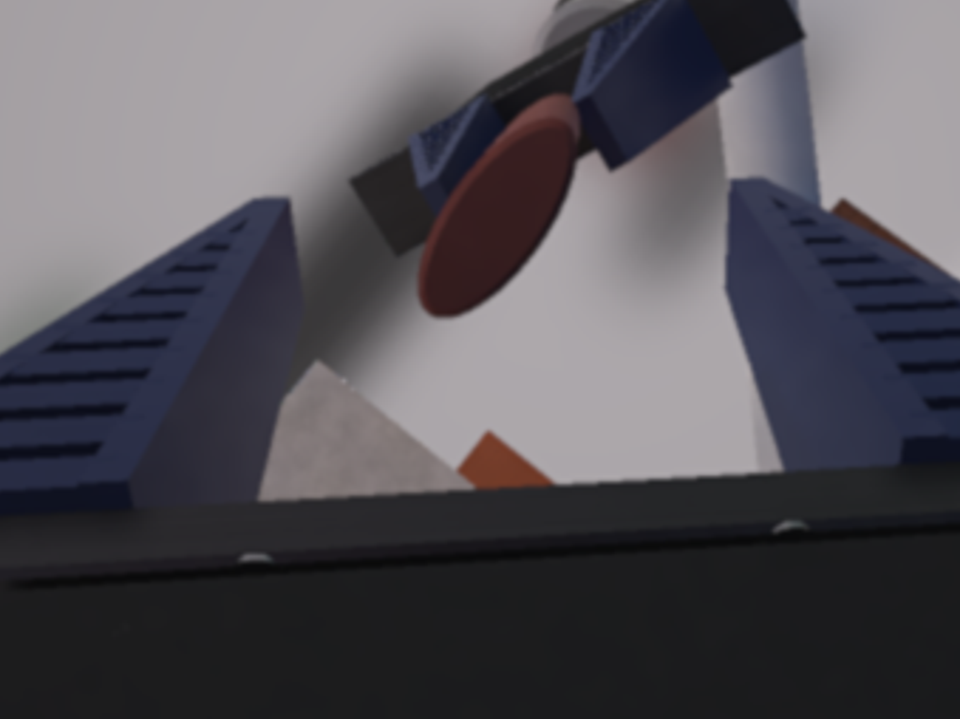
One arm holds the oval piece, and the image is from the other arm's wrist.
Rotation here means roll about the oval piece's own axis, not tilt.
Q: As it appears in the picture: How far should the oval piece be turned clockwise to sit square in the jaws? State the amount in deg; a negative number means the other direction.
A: 25
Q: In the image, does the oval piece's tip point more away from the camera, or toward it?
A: Toward
